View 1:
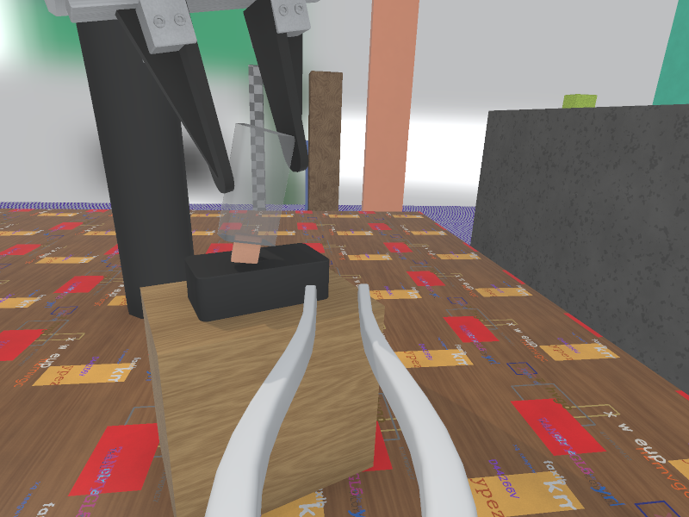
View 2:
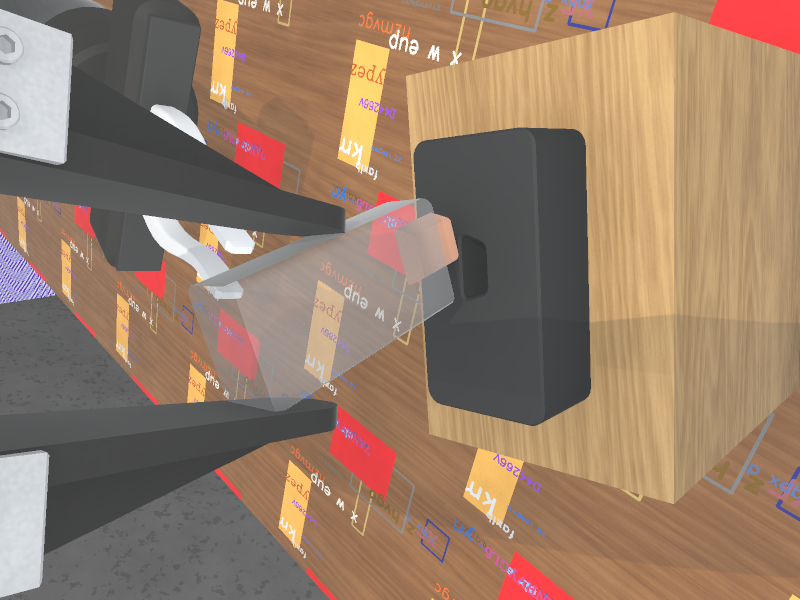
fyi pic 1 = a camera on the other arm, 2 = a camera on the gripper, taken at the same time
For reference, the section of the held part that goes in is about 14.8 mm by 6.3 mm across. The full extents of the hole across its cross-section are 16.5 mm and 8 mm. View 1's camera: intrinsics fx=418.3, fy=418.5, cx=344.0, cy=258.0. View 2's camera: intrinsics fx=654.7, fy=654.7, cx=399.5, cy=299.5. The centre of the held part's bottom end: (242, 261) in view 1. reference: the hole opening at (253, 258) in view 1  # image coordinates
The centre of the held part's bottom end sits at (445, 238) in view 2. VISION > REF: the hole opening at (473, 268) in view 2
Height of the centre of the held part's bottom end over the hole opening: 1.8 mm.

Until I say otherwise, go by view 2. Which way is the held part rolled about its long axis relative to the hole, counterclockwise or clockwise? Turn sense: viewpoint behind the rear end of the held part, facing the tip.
Counterclockwise

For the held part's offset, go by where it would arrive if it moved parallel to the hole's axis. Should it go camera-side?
Yes.

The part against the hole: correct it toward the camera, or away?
toward the camera

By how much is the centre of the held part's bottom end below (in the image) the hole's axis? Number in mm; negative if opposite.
-8.9

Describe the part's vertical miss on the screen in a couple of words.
Too far up
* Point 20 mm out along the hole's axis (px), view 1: (251, 223)
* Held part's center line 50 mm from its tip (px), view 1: (259, 167)
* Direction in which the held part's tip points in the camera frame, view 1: [-0.21, 0.96, 0.18]
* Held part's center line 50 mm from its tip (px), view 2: (303, 313)
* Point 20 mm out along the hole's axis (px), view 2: (420, 279)
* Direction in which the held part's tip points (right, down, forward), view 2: [0.65, -0.38, 0.66]
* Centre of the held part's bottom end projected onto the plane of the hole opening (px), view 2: (450, 237)
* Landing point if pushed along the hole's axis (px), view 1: (242, 264)

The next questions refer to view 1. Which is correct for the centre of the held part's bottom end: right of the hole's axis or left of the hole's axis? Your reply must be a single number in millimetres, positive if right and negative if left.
-5.5

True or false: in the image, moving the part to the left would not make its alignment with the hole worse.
False
